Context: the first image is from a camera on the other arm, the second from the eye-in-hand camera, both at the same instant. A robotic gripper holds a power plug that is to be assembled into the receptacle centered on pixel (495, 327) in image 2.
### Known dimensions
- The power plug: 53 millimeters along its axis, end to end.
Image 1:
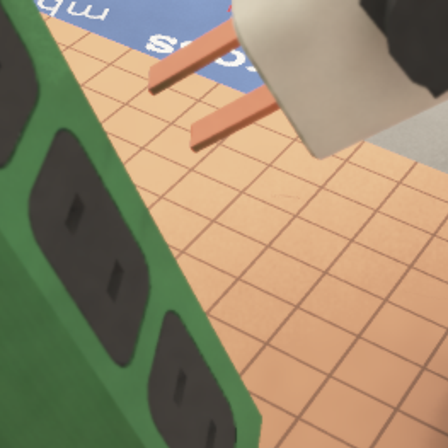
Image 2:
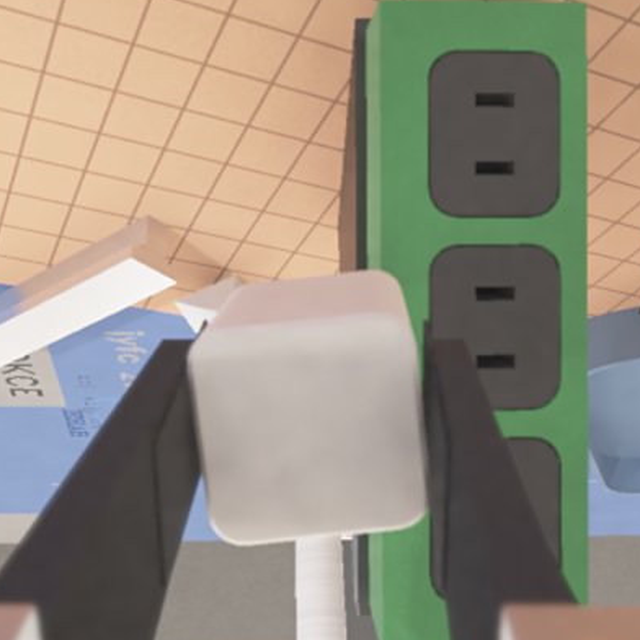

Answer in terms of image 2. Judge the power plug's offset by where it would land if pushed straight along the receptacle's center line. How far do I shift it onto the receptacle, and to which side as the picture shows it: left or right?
32.1 mm to the right
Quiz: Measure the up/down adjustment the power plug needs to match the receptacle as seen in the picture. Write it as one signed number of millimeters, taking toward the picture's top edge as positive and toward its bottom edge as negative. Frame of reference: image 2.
+0.6 mm
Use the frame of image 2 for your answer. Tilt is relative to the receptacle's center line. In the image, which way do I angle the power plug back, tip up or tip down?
Tip down
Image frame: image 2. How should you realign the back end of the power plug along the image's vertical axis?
Tilt it up
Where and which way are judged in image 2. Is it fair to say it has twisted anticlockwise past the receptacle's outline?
Yes
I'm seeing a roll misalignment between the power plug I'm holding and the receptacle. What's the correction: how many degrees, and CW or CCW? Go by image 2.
6° CW
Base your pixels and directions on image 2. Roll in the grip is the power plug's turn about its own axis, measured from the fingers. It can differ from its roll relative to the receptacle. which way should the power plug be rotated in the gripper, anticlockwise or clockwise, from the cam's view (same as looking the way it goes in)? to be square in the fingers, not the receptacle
clockwise
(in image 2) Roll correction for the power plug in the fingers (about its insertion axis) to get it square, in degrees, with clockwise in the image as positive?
6°
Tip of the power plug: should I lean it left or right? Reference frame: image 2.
Left.
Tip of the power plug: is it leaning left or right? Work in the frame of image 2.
Right.
